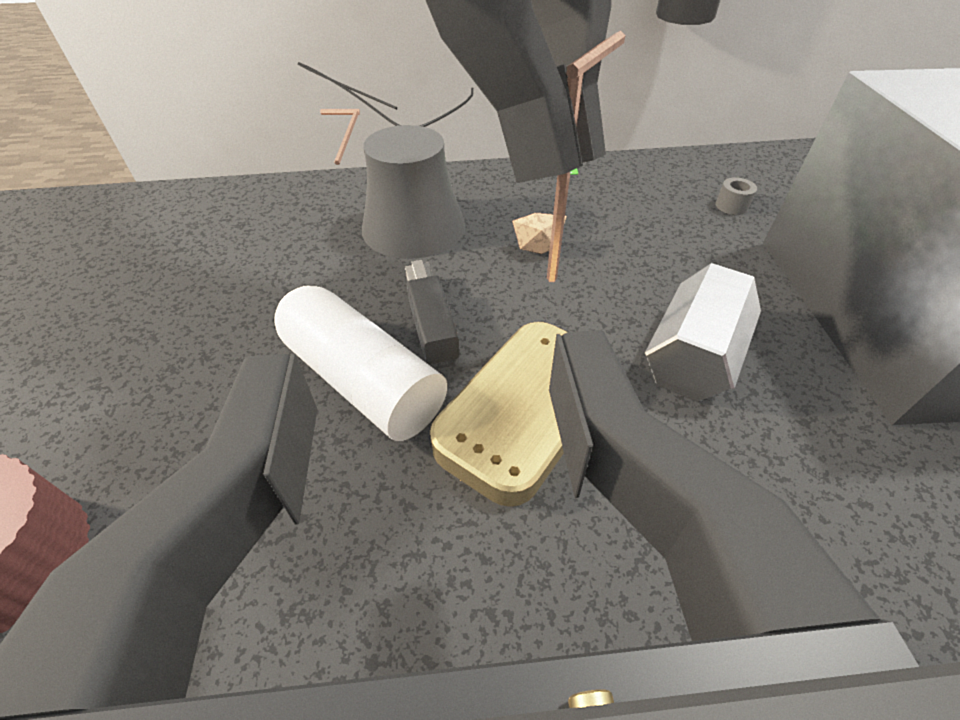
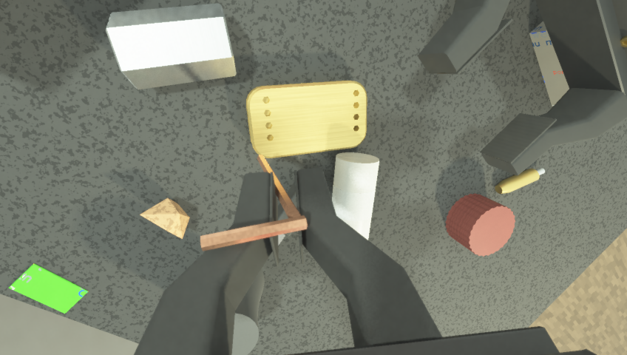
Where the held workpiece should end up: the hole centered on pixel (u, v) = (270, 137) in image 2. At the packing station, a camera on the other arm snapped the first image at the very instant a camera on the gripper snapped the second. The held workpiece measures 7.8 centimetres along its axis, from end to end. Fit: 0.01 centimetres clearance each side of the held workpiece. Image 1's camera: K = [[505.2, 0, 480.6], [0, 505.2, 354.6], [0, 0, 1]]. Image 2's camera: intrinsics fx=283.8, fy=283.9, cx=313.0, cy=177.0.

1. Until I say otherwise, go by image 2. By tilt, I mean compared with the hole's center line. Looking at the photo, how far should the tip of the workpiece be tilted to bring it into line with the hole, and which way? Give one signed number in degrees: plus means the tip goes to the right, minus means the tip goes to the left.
2°
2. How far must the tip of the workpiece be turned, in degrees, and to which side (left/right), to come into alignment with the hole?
2 degrees, right
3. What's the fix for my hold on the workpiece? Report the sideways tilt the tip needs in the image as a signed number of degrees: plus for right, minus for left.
2°
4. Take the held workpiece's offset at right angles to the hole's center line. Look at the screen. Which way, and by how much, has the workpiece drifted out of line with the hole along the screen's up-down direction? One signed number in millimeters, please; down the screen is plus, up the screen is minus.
+5.5 mm
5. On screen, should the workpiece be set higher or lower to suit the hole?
higher
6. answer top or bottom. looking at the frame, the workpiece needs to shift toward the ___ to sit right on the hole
top
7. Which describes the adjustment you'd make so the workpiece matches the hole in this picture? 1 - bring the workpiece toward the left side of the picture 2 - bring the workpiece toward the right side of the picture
2
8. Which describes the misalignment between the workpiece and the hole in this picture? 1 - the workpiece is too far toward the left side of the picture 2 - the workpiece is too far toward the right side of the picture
1
